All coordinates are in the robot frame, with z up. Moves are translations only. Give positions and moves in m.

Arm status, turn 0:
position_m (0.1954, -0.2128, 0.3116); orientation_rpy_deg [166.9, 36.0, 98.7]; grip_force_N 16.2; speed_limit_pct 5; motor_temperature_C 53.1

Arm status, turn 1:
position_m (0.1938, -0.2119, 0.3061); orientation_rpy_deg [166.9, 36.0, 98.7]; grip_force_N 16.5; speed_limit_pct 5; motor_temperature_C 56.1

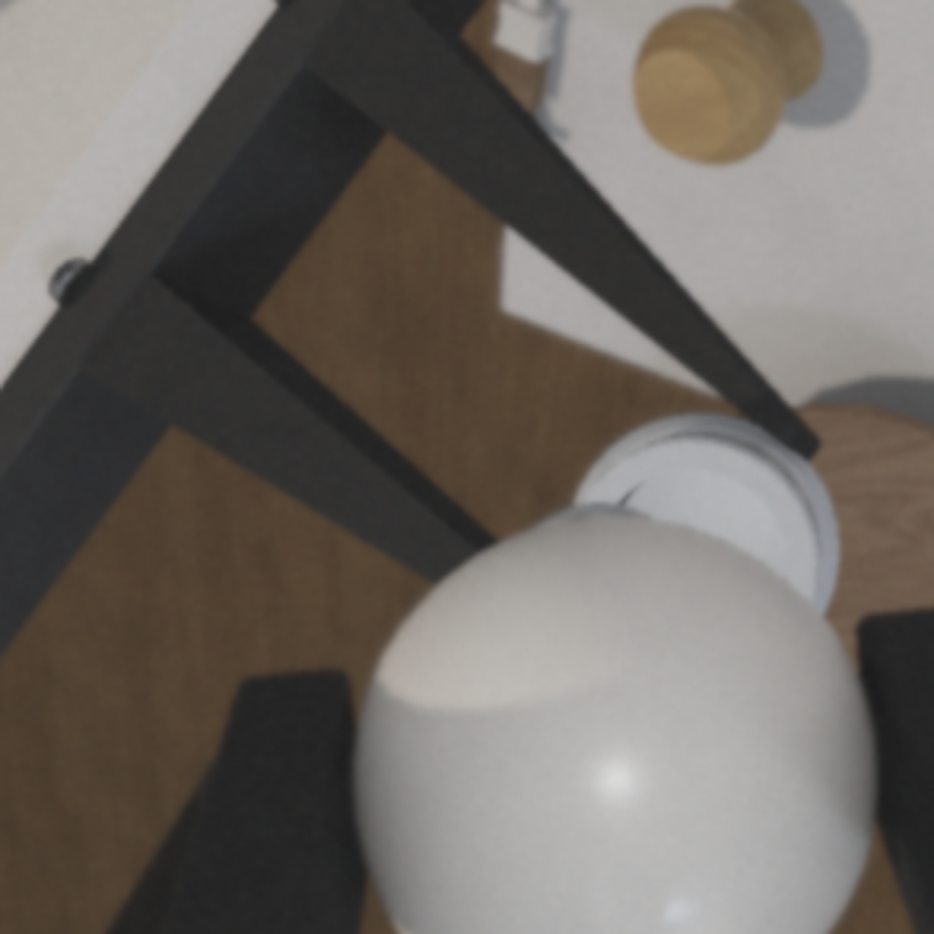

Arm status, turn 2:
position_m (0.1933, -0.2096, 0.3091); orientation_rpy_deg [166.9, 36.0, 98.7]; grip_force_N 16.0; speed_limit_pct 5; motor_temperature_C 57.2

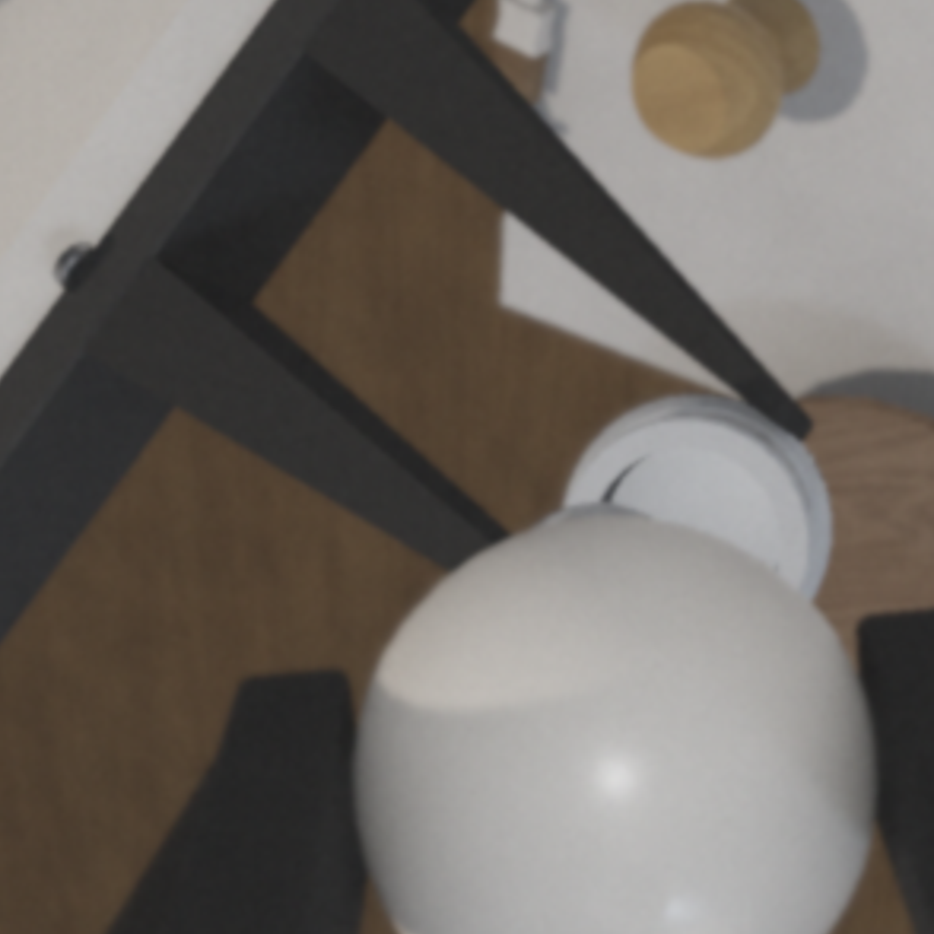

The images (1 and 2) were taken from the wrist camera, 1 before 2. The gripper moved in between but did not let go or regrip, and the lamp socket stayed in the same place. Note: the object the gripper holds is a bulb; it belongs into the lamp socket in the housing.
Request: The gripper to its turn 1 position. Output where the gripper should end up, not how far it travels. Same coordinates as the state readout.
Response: (0.1938, -0.2119, 0.3061)

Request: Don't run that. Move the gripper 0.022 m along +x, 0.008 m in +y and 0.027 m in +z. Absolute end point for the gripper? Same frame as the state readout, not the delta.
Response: (0.2153, -0.2016, 0.3361)
